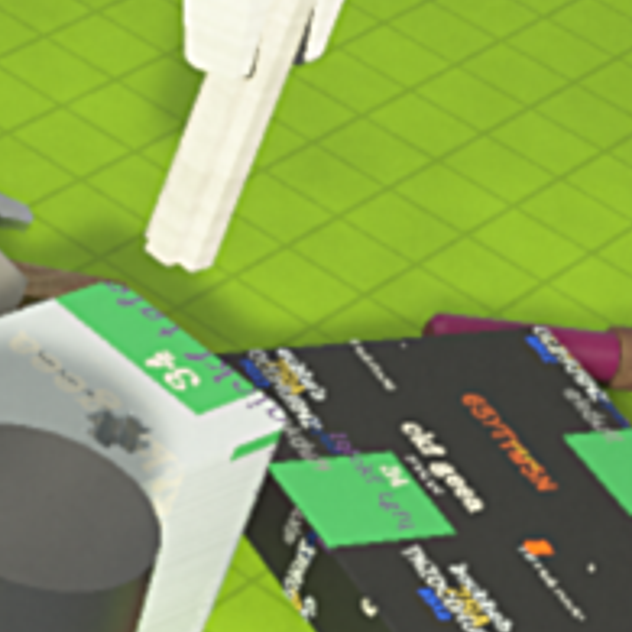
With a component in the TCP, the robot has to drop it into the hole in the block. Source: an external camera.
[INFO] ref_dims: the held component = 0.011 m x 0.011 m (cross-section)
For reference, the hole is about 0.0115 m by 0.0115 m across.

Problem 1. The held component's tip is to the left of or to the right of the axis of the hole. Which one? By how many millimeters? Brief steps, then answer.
Leading end at [178, 250], hole at [118, 429]
Gap along the axis ≈ 39.2 mm
Pushed straight in, it lands at [114, 429]
Its miss has a component of 3.7 px to the left
Scale that way ≈ 5.77 px/mm
Offset = 3.7 / 5.77 = 0.6 mm
So: 0.6 mm left

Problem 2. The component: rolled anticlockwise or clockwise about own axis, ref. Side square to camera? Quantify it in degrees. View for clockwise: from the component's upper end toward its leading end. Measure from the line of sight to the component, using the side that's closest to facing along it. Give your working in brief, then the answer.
Across its leading end, its midline runs from [155, 232] to [201, 268]
Square to the camera, that would run from [147, 239] to [208, 262]
So it's rolled about 33° clockwise
So: 33 degrees clockwise

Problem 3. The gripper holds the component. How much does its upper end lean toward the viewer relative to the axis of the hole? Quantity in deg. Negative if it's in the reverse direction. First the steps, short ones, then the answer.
Leading end at [178, 250]
30 mm back along its center line: [235, 102]
If it were straight, that would be at [230, 104]
The difference has a component of 3.5 px away from the viewer
At about 3.0 px/mm, that's 3.5 / 3.0 = 1.2 mm
Its upper end leans asin(1.2 / 30) = 2° that way, so its leading end points toward the viewer
So: -2

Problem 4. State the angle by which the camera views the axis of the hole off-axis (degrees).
55

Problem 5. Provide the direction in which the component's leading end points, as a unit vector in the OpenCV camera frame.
[-0.21, 0.80, 0.57]

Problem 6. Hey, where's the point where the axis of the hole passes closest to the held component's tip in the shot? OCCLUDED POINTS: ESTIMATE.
[182, 250]
